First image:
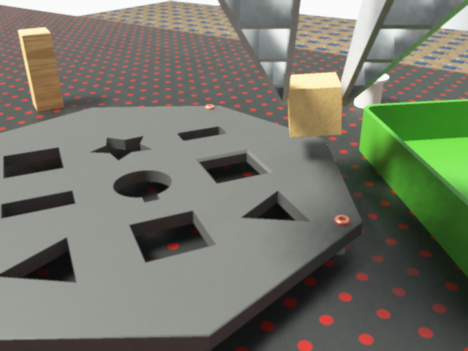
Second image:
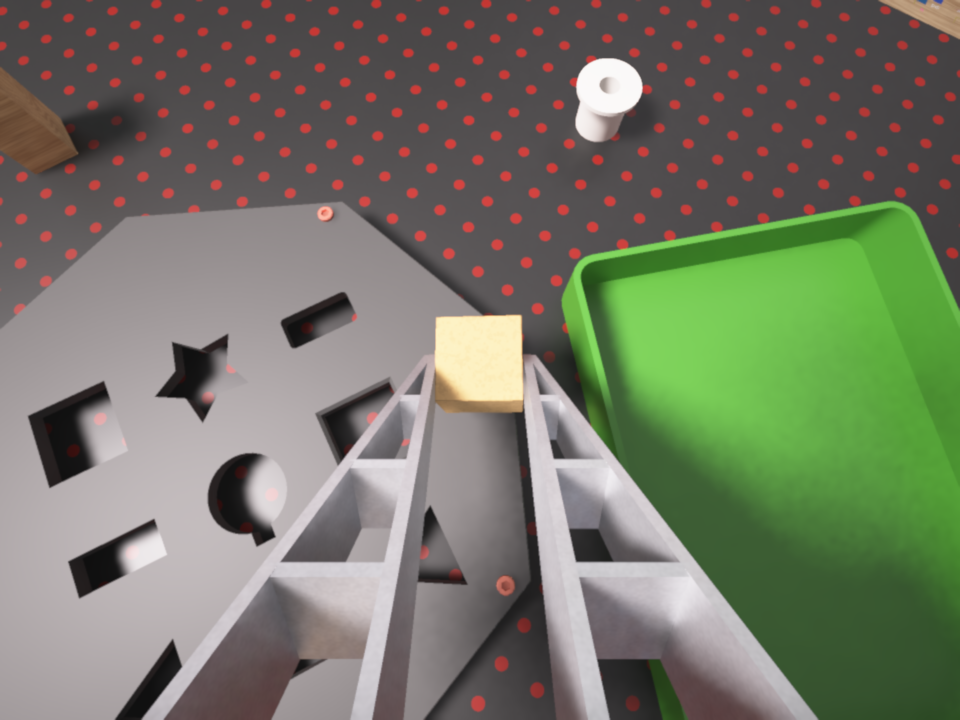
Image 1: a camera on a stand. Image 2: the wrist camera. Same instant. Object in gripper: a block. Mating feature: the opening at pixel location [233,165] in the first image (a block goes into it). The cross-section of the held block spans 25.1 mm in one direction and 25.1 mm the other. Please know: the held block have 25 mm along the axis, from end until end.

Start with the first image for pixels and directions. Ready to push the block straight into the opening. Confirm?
No. Tilt the block's tail end 4° to the right, pivoting on its leading end. Roll it 27° anticlockwise, as seen from its tail end. Move the block 40.4 mm to the left and 18.1 mm toward the viewer. Then slide it straight in.
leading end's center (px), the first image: (313, 127)
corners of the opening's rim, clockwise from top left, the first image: (198, 159), (246, 150), (269, 171), (218, 182)
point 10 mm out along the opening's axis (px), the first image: (233, 147)
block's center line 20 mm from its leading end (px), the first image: (313, 89)
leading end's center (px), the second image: (484, 375)
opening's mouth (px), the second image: (369, 431)
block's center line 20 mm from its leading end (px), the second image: (479, 361)
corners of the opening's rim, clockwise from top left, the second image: (319, 414), (388, 380), (420, 448), (350, 484)
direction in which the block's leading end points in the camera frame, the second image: [0.07, 0.24, 0.97]
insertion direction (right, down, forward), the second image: [0.00, 0.23, 0.97]
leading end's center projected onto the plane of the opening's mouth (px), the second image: (483, 383)
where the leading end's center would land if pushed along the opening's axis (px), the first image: (311, 152)
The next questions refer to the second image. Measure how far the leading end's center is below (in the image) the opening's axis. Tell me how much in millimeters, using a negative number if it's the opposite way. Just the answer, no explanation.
-17.4
